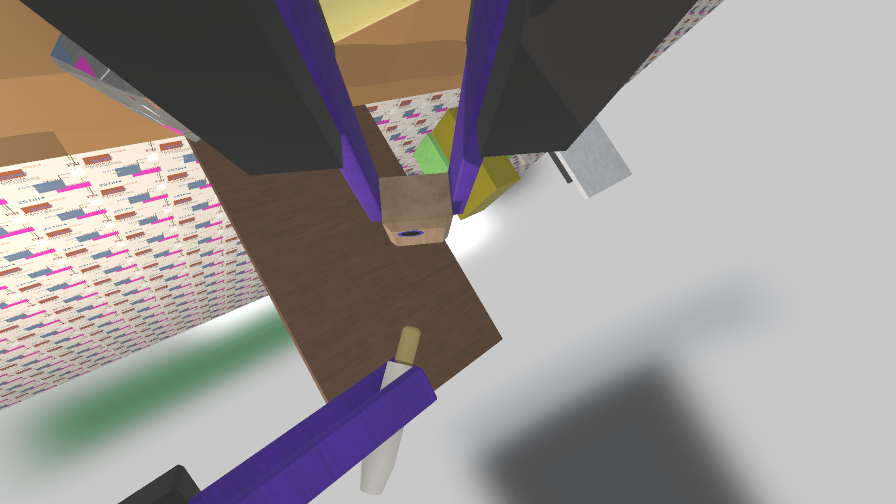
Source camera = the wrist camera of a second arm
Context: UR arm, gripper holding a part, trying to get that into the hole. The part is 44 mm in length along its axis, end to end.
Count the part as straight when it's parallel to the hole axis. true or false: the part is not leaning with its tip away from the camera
false
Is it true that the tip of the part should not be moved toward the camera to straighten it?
No
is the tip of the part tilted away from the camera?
yes
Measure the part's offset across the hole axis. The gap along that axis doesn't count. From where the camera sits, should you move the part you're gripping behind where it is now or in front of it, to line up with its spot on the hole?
In front
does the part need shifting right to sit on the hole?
yes
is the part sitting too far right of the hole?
no
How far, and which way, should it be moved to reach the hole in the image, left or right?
2.0 mm right
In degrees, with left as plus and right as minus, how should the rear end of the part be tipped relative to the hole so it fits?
-20°
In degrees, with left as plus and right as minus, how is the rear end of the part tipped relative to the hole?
+20°
